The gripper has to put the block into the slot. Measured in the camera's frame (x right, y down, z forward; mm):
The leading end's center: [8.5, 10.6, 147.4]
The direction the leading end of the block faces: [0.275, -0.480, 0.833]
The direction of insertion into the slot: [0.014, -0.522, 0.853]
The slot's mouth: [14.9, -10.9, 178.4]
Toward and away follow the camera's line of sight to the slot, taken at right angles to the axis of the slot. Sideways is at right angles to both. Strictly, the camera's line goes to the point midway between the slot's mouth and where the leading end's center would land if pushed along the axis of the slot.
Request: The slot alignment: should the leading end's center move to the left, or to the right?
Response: right
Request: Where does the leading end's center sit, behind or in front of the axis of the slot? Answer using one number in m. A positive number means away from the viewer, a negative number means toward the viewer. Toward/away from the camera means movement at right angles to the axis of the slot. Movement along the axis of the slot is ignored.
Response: +0.0015
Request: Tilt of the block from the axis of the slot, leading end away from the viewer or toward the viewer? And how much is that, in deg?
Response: away, 3.2°
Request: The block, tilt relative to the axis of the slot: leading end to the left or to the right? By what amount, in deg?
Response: right, 14.9°
